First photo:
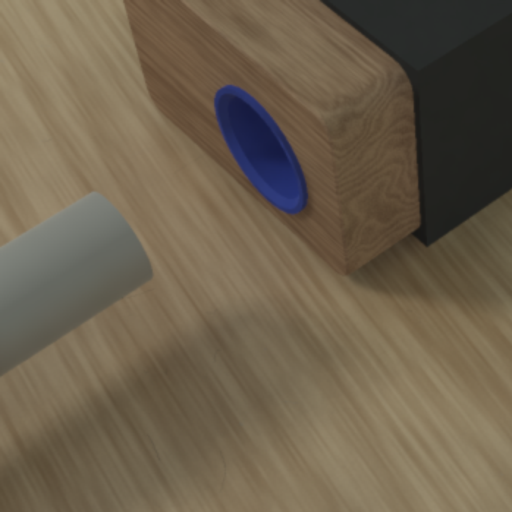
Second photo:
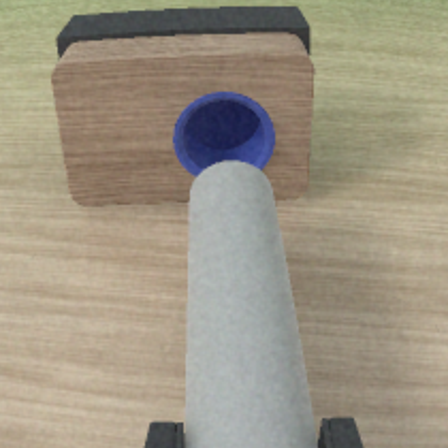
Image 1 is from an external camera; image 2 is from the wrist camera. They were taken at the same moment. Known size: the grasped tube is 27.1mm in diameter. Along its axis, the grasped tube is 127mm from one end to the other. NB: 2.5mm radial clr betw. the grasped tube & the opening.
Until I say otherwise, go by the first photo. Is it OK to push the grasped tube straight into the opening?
Yes. It's lined up and straight, so slide it straight in.
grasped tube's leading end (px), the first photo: (121, 236)
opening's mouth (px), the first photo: (258, 152)
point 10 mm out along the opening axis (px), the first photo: (228, 170)
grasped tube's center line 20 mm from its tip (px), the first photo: (56, 277)
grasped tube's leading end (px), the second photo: (231, 197)
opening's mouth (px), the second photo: (224, 140)
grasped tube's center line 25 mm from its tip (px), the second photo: (235, 242)
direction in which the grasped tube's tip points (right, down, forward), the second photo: [0.01, -0.62, 0.78]
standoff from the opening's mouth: 45.1 mm
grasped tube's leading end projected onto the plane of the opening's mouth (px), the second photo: (226, 137)
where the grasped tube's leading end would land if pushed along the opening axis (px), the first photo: (259, 151)
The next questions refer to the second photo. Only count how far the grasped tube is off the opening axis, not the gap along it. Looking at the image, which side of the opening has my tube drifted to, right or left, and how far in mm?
Right, 1.0 mm
